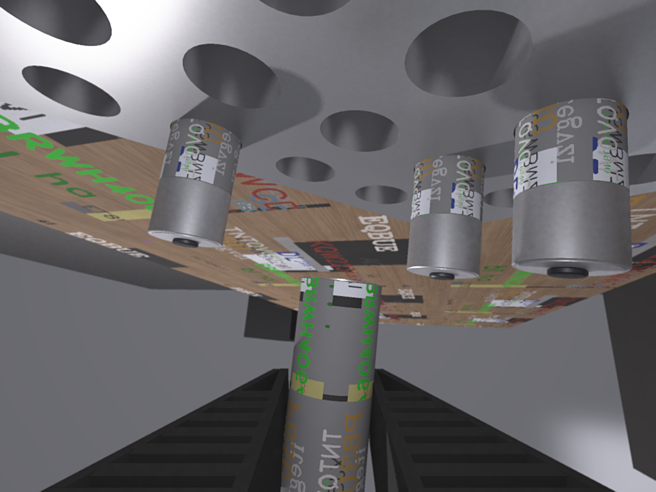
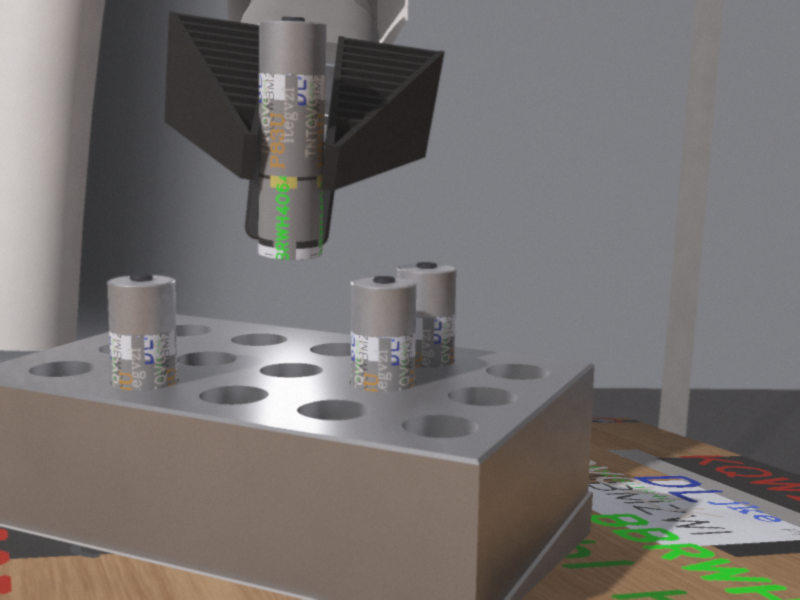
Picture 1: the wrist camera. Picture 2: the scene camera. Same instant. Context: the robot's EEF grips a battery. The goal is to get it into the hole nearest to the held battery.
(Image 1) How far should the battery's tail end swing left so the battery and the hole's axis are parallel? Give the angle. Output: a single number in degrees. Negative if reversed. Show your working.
Tip at (341, 280)
30 mm back along its center line: (327, 418)
If it were straight, that would be at (325, 420)
The difference has a component of 2.3 px right
At about 4.64 px/mm, that's 2.3 / 4.64 = 0.5 mm
Its tail end leans asin(0.5 / 30) = 1° that way, so its tip points left
Answer: 1
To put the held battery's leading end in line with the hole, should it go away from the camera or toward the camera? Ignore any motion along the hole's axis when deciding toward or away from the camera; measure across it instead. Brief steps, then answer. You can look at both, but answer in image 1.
Image 1: tip at (341, 280), hole at (359, 133)
Image 2: tip at (290, 254), hole at (291, 370)
Let g be the gap along the axis, d the offset away from image 1's camera, and s the offset to the right in image 1
s ≈ -0.1 mm
In image 1 it looks 32.2 mm out along the axis: 0.87 g + 0.49 d = 32.2
In image 2 it looks 33.4 mm out along the axis: 0.97 g - 0.25 d = 33.4
Solving: g = 35.2 mm, d = 3.1 mm
Answer: toward
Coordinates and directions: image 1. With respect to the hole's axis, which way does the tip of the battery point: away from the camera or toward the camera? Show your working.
If it were straight, the battery would be seen about 85° from end-on
It's seen about 88° from end-on
Its tail end leans 88 - 85 = 3° away from the camera, so its tip points toward the camera
Answer: toward
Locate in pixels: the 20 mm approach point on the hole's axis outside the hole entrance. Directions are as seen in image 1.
(349, 213)
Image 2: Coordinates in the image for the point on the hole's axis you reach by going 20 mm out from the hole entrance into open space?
(290, 304)
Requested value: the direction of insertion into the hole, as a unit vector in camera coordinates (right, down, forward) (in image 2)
[-0.01, 0.98, 0.18]
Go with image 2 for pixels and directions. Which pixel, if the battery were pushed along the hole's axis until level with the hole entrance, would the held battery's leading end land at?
(291, 372)
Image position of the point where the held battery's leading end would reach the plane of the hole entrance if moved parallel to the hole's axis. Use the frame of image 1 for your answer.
(358, 139)
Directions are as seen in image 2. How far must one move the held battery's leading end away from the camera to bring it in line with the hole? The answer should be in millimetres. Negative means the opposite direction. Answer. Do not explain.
3.0
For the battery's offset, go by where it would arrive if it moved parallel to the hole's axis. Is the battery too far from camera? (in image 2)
No
